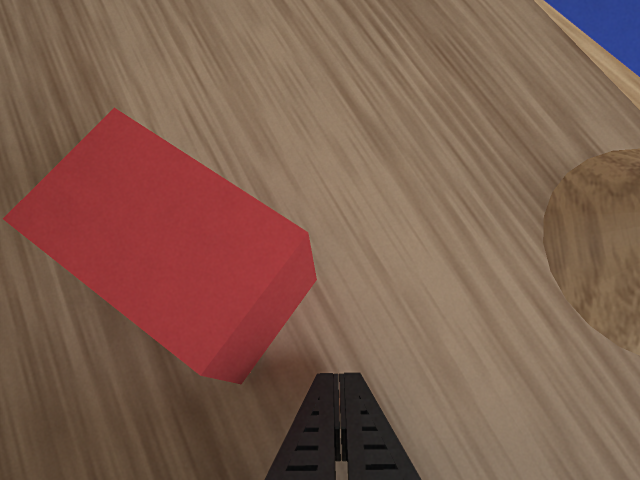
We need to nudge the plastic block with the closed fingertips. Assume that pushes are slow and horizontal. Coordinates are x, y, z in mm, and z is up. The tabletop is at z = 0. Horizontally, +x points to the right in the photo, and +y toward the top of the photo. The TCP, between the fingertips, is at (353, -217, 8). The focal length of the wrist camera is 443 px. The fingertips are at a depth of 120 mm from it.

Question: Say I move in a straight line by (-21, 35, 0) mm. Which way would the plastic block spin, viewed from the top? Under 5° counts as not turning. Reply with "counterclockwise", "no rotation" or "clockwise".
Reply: counterclockwise

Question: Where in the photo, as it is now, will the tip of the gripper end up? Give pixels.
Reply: (267, 267)

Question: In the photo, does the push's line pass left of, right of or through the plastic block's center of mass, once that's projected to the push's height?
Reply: Right of it
